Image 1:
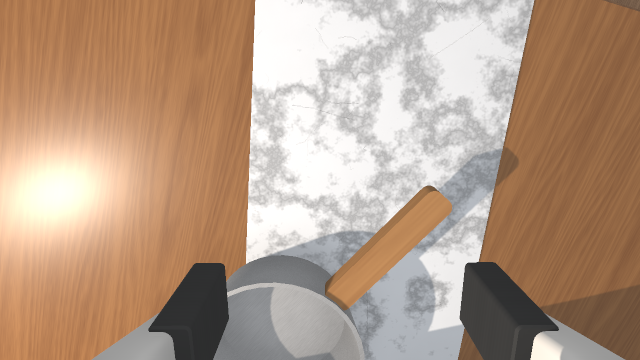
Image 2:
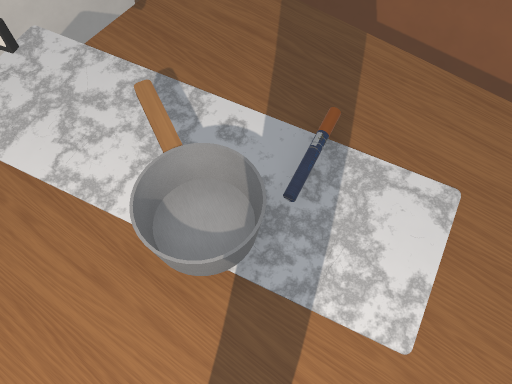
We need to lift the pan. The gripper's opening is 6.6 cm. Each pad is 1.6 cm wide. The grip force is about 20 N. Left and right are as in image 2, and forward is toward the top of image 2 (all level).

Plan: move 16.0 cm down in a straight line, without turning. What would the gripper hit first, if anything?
Nothing
